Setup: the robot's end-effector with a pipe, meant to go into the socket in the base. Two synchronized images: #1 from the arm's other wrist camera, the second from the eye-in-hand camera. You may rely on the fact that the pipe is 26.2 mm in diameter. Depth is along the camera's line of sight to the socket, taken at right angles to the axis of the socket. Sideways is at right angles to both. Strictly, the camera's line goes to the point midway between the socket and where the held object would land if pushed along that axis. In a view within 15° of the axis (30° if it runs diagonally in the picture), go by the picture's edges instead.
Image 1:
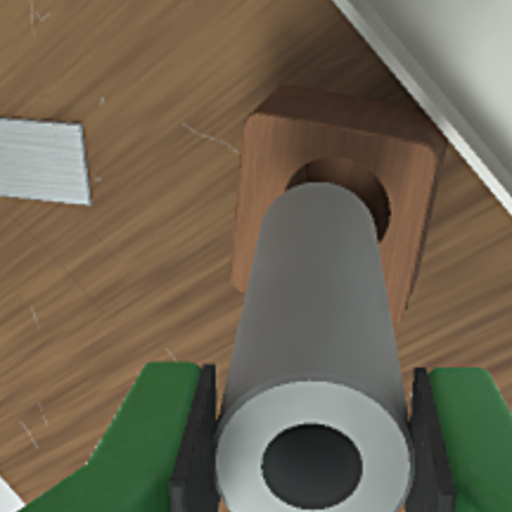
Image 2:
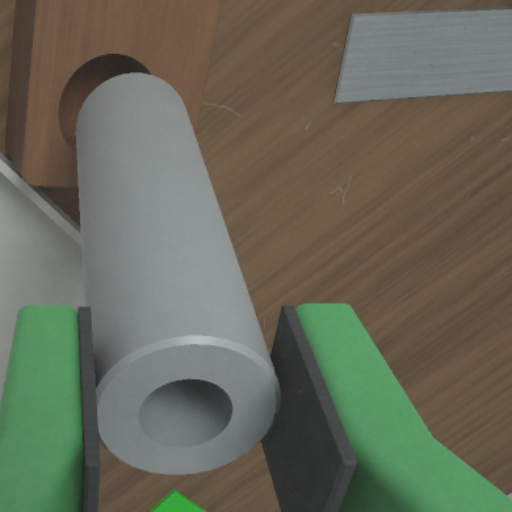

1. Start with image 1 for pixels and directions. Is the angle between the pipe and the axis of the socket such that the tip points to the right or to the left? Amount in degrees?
9° left
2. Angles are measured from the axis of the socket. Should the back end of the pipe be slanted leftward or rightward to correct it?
It should be slanted leftward.
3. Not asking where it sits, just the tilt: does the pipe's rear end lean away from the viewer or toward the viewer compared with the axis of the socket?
Toward
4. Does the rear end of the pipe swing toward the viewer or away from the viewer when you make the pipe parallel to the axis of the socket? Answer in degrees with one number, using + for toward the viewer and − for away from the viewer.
-12
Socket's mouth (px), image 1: (335, 210)
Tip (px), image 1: (317, 239)
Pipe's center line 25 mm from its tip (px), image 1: (316, 277)
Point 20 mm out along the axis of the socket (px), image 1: (314, 244)
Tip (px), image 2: (131, 130)
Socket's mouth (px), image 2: (109, 110)
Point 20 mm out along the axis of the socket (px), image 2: (134, 132)
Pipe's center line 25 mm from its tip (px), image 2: (140, 178)
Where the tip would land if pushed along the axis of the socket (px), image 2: (109, 111)
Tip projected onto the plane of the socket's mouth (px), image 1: (335, 210)
